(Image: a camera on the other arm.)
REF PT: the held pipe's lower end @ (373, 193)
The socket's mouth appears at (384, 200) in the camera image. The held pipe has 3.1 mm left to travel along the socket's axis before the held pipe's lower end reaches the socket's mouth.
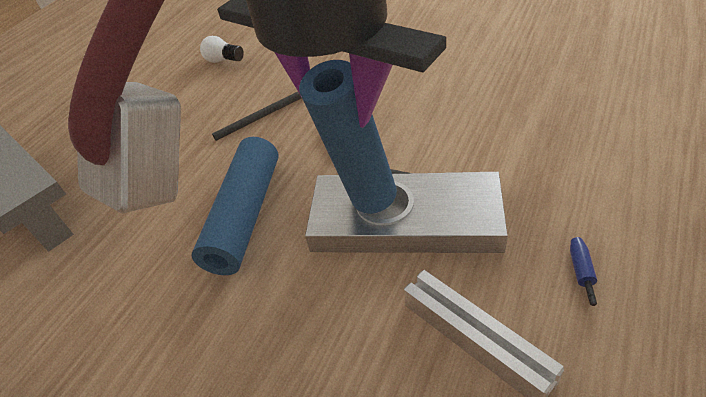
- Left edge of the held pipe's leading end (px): (350, 197)
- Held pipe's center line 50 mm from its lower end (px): (352, 141)
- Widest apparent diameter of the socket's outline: 48 px
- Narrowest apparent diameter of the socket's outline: 35 px
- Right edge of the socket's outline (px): (408, 198)
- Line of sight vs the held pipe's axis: 36°
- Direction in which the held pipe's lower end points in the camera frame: [0.25, 0.54, 0.81]
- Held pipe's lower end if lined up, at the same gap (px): (384, 197)
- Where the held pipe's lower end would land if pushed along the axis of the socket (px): (373, 196)
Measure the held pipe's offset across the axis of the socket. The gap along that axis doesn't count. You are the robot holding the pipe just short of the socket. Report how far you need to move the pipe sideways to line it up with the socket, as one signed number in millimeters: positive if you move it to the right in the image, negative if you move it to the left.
+6.2 mm
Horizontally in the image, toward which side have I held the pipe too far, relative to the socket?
The left.
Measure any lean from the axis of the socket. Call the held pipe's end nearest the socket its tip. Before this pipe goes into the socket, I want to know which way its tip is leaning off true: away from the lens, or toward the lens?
Away from the lens
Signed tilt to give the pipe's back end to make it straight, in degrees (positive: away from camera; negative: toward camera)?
+9°
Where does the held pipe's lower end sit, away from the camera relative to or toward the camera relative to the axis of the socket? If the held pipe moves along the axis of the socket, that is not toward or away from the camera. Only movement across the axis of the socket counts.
Away
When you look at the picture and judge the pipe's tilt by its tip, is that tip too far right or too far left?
The tip is too far right.
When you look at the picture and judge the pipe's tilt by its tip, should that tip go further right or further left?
The tip should go further left.
